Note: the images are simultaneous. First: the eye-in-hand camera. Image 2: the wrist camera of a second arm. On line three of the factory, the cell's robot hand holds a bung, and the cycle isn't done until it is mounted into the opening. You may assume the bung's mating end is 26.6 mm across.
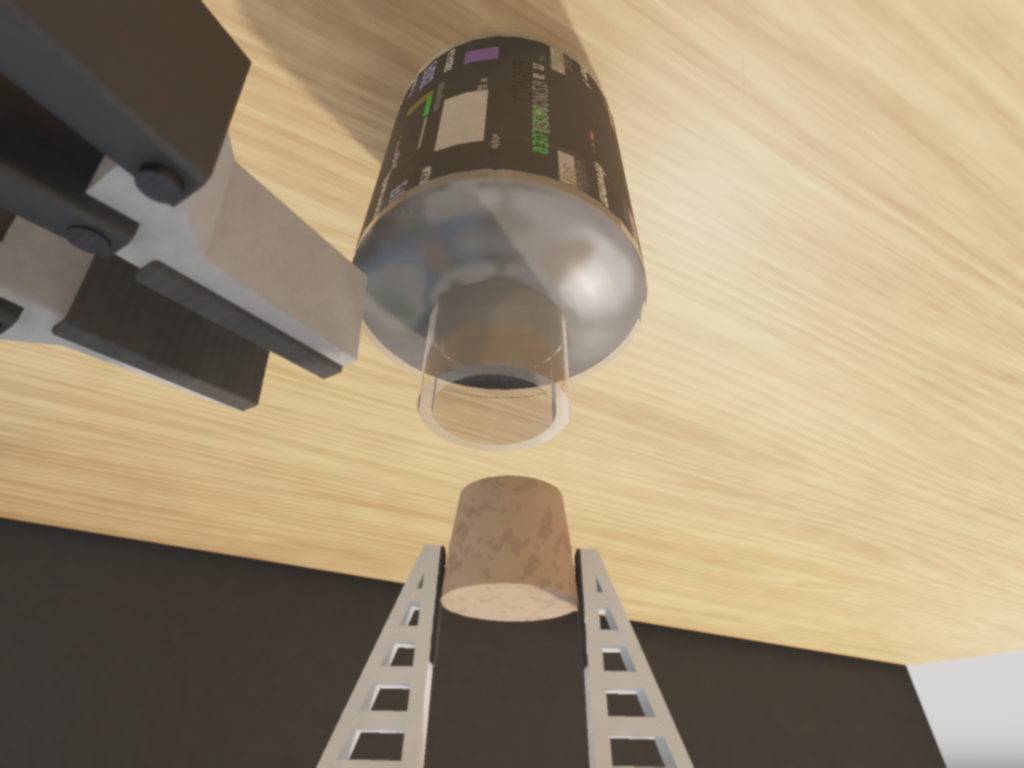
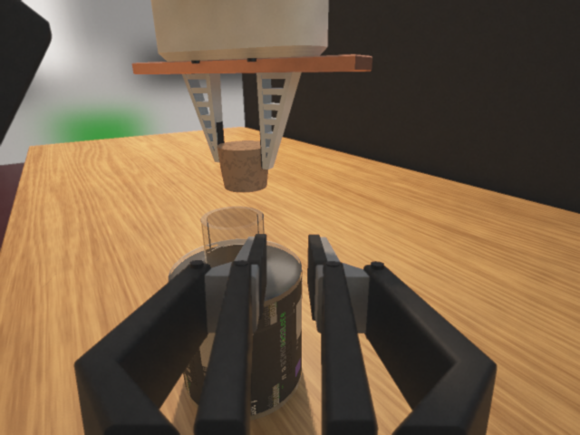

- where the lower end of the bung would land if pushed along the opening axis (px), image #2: [247, 205]
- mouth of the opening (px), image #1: [493, 413]
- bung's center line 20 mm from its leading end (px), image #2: [243, 150]
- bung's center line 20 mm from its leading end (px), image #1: [509, 588]

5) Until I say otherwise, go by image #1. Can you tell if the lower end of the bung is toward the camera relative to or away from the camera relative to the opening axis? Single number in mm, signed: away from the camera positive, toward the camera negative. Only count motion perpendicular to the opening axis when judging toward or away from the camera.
18.2

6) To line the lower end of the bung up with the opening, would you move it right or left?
left

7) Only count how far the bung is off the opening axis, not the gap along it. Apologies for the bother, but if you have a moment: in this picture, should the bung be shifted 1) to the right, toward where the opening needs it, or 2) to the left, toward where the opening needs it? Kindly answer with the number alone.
2
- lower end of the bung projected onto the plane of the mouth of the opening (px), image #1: [512, 455]
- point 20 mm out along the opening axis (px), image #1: [490, 498]
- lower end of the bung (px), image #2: [245, 186]

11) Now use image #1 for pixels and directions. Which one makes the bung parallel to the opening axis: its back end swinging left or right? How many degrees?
0°

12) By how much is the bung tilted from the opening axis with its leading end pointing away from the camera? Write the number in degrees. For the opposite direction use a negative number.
0
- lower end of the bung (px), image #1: [511, 499]
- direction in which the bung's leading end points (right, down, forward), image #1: [0.02, -0.79, 0.61]
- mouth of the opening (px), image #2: [232, 217]
